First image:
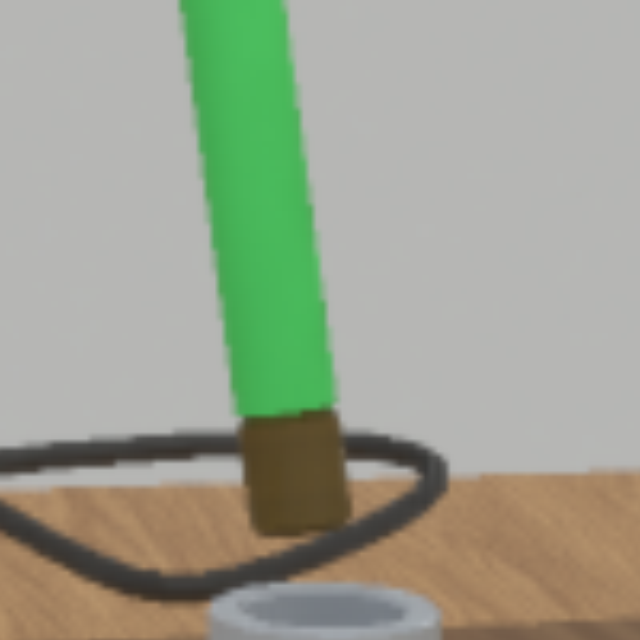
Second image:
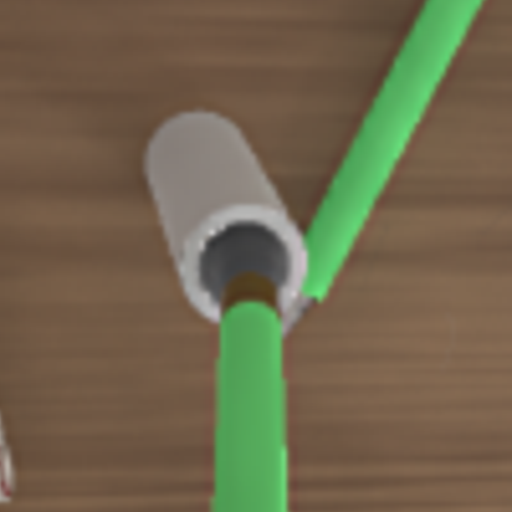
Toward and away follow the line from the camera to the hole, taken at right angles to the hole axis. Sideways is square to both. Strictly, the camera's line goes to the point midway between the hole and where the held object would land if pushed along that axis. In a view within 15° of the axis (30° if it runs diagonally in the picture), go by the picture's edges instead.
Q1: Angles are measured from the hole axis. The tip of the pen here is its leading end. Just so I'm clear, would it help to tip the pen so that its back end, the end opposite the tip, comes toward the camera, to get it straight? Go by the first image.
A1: Yes
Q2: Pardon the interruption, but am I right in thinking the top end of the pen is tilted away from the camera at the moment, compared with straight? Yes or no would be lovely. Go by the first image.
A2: Yes
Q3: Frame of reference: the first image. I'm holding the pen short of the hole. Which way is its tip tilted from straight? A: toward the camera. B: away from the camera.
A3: A
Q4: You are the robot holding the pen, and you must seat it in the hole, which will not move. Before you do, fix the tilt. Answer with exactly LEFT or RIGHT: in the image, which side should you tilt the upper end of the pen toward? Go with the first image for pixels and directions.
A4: RIGHT
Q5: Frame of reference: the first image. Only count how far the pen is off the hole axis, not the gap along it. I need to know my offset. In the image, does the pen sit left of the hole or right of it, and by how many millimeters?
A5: Left of it, 2 mm
